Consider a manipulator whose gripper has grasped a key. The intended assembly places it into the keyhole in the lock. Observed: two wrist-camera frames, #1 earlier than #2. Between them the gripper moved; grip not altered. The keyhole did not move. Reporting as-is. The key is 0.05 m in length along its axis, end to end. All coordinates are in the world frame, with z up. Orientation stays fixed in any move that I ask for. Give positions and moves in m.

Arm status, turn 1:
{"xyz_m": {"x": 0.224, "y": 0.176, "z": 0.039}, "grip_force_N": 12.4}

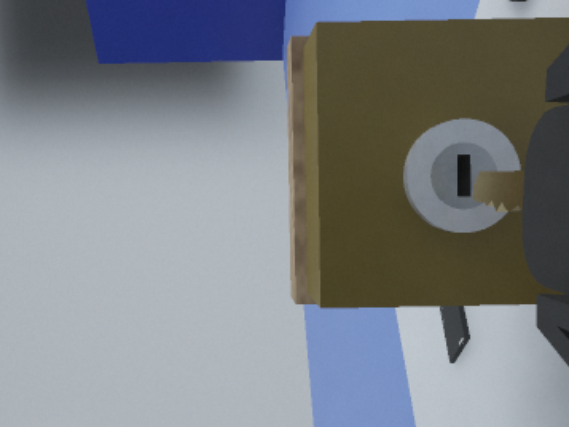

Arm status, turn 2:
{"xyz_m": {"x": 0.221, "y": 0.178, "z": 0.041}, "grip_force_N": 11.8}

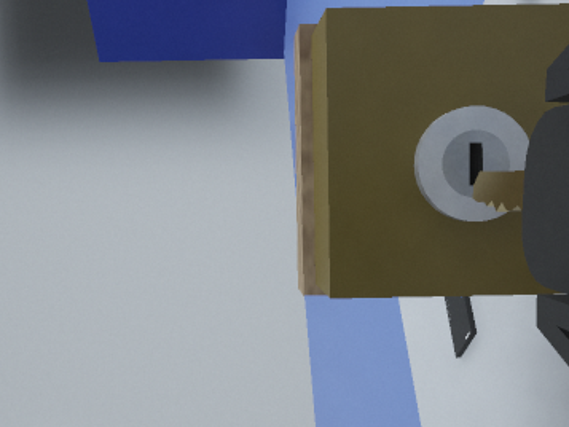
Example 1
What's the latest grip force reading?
11.8 N

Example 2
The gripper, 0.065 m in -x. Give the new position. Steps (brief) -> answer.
Now at {"x": 0.221, "y": 0.178, "z": 0.041}
Move by {"x": -0.065, "y": 0.000, "z": 0.000}
x: 0.221 - 0.065 = 0.156
y: 0.178 + 0.000 = 0.178
z: 0.041 + 0.000 = 0.041
Answer: {"x": 0.156, "y": 0.178, "z": 0.041}
